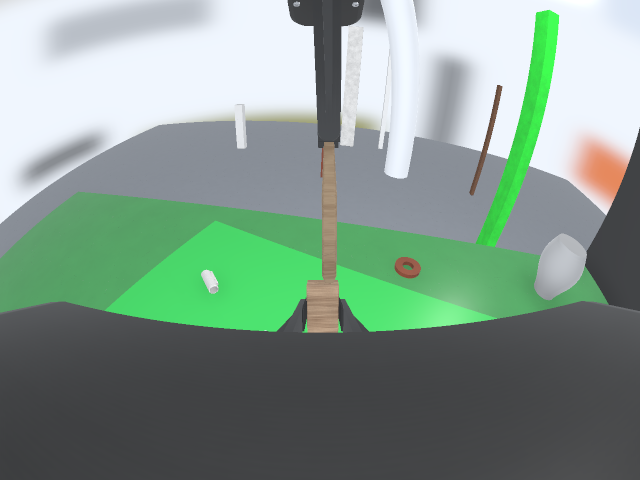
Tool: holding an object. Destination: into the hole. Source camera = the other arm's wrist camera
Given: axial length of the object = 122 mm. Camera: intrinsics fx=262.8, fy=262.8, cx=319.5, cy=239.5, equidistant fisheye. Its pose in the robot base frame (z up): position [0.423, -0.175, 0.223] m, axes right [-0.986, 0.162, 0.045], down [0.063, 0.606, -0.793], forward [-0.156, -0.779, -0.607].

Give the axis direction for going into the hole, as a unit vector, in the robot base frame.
[0.04, 0.52, -0.85]
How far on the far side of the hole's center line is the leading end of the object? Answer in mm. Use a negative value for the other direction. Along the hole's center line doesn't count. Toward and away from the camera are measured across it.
-10.5
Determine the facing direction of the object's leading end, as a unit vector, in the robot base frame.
[0.04, 0.52, -0.85]
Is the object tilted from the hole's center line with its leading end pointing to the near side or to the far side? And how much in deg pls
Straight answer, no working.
0 deg
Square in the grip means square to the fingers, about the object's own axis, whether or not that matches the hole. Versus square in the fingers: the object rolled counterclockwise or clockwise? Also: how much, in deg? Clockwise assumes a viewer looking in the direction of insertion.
Unclear from this view: probably between 15 deg clockwise and 17 deg counterclockwise. I'd look again from closer, or from another side.
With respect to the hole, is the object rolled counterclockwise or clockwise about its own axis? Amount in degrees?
Hard to tell from this view: probably between 27 deg clockwise and 5 deg counterclockwise. A closer look or another angle would help.
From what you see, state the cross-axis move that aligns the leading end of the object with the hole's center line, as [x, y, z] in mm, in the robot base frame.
[1.6, -9.4, -5.6]
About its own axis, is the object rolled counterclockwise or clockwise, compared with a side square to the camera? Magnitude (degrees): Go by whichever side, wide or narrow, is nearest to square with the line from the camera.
Can't tell exactly from this view: probably between 14 deg clockwise and 18 deg counterclockwise. A closer look or another angle would help.
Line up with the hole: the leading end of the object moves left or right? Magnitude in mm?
3.6 mm left
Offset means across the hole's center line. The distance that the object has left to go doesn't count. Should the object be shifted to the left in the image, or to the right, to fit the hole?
It should be shifted to the left.
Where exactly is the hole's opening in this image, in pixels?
(322, 282)
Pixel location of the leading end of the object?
(329, 282)
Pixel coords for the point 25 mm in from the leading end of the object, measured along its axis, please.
(329, 236)
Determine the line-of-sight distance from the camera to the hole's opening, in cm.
15.5 cm
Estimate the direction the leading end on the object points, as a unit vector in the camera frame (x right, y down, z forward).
[0.00, 0.99, 0.11]
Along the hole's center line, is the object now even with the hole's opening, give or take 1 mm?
no
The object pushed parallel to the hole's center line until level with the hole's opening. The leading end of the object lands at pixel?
(329, 288)
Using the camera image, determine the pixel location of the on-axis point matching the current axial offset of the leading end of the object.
(322, 277)
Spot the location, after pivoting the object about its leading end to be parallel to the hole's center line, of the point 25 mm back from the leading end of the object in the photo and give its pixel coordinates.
(329, 236)
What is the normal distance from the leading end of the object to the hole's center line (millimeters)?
11.1
